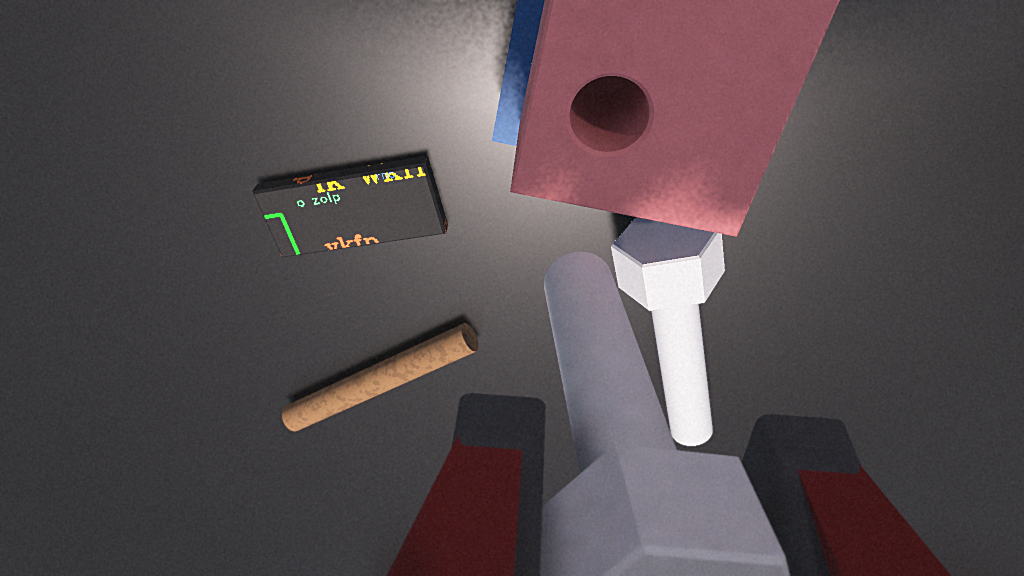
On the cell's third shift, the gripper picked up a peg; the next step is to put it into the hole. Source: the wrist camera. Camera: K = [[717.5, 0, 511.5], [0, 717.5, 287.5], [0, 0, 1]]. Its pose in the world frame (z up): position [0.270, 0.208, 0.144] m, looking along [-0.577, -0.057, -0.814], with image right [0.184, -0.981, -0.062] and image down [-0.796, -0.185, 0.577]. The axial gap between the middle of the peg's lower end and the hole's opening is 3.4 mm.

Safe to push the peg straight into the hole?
Not yet. Tilt the peg's tail end 7° left and 4° away from the camera, pivoting on its tip. Move the peg 6 mm right and 25 mm toward the camera. Then slide it straight in.

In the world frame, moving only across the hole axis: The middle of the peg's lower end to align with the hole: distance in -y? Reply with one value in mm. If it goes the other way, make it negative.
-2

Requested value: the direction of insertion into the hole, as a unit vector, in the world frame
[0.00, 0.00, -1.00]

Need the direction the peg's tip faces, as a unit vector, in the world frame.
[-0.11, 0.10, -0.99]

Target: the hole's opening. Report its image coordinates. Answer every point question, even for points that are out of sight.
(609, 116)

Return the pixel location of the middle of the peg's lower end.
(577, 282)

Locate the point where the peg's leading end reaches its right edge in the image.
(611, 277)

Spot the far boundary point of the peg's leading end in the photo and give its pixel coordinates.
(580, 311)

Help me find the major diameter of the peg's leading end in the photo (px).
69

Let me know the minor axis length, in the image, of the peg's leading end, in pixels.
59

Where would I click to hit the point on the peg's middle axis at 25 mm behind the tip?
(605, 380)

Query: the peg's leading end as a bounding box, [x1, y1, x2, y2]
[543, 251, 611, 311]

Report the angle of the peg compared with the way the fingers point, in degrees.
10

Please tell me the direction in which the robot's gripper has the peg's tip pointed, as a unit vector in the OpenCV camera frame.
[-0.06, -0.50, 0.86]

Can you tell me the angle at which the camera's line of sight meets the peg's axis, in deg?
31

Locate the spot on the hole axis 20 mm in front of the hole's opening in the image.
(618, 182)

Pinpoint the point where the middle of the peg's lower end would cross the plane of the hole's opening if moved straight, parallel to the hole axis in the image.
(577, 270)

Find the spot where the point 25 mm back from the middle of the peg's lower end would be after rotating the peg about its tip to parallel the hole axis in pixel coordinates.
(580, 393)
